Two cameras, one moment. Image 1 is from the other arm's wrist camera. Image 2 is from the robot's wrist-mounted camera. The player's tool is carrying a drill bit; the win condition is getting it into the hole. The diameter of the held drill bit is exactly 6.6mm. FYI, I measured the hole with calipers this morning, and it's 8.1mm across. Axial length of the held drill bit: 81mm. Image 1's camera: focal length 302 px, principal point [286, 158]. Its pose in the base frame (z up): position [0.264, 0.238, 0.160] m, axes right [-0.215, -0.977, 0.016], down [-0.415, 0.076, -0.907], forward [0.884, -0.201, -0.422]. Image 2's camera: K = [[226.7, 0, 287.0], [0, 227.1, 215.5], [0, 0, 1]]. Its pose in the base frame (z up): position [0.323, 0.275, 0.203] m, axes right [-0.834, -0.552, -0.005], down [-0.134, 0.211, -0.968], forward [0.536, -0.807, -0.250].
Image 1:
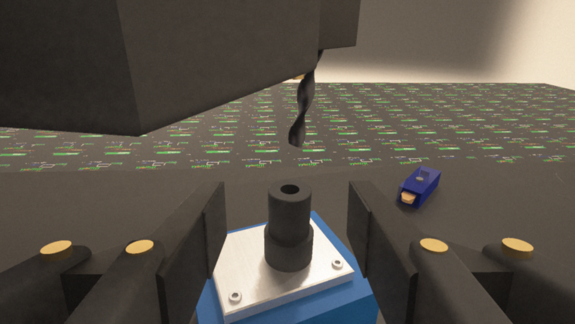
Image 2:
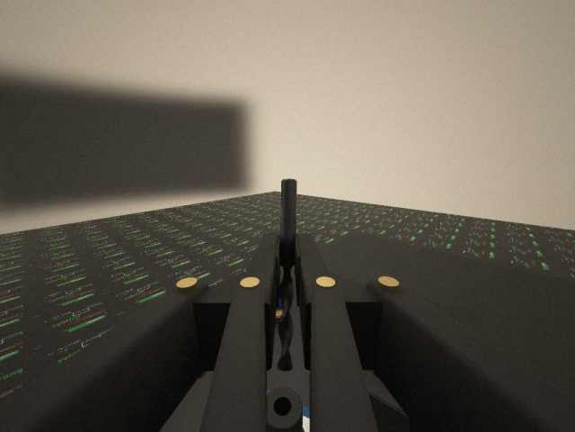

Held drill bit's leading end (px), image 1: [294, 145]
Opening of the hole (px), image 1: [289, 189]
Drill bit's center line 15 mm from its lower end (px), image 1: [302, 106]
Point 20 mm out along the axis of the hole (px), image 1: [290, 144]
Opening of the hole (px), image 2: [282, 406]
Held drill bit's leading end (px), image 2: [284, 368]
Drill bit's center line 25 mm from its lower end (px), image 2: [286, 311]
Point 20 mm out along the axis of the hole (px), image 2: [281, 370]
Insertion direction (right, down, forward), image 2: [0.01, 0.97, 0.25]
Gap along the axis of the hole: 20 mm
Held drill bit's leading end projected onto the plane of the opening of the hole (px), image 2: [285, 403]
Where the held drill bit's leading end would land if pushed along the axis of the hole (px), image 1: [293, 189]
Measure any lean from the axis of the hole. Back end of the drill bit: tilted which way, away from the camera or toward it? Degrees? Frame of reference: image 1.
Away from the camera, 9°
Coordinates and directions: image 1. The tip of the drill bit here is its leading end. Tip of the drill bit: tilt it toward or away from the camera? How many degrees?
Away, 9°
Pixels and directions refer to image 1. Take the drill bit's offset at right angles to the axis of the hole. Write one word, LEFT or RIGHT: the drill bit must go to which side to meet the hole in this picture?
LEFT
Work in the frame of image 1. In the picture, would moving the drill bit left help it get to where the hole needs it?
Yes
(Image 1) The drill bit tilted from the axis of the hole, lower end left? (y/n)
Yes
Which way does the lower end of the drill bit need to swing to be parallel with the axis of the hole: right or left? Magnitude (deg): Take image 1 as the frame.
10° right
